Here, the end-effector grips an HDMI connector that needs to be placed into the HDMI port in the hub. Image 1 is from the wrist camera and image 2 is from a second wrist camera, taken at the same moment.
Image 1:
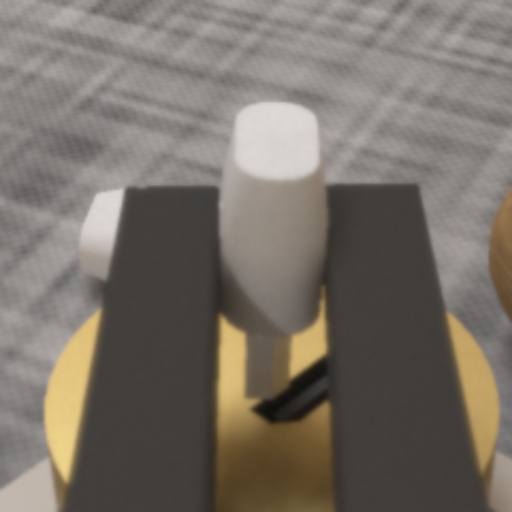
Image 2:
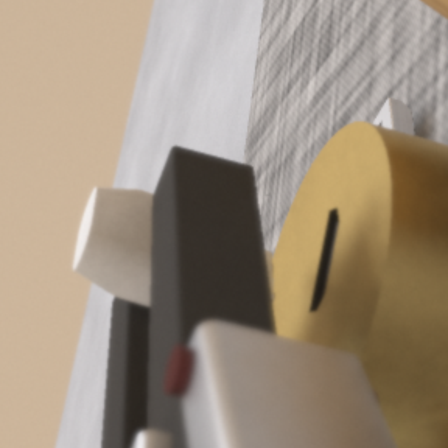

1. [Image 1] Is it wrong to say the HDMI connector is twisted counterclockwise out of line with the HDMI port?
No
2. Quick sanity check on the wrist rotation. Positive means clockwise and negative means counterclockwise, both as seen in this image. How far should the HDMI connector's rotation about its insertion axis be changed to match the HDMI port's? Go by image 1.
44.2°
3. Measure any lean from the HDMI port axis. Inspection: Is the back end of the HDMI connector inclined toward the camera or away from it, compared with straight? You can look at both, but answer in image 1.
The back end is inclined 2.3° away from the camera.
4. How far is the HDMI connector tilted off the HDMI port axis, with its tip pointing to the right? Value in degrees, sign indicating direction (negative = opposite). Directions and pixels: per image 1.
-2.7
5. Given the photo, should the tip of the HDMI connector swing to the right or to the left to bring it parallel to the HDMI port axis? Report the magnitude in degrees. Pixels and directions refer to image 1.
Right, 2.7°
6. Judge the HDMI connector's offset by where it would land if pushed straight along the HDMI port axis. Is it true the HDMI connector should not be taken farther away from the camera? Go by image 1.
No
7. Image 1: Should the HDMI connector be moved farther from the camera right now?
Yes
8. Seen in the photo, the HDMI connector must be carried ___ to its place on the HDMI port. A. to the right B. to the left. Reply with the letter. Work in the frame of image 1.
A
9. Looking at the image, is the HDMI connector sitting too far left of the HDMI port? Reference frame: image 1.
Yes
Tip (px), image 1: [266, 355]
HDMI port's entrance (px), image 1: [313, 386]
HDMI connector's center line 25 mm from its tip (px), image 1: [276, 152]
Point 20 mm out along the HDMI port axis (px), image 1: [315, 239]
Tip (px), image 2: [267, 286]
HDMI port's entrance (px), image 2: [325, 259]
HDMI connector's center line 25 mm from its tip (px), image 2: [94, 231]
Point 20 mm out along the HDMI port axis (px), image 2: [187, 223]
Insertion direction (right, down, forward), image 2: [0.96, 0.24, 0.17]
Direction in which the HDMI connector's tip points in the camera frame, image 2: [0.94, 0.30, 0.17]
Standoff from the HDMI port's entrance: 6.8 mm
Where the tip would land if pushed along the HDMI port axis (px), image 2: [313, 297]
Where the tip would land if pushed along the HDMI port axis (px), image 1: [267, 403]
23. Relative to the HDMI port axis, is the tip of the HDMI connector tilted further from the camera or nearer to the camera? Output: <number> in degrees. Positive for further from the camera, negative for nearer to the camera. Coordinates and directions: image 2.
-0.2
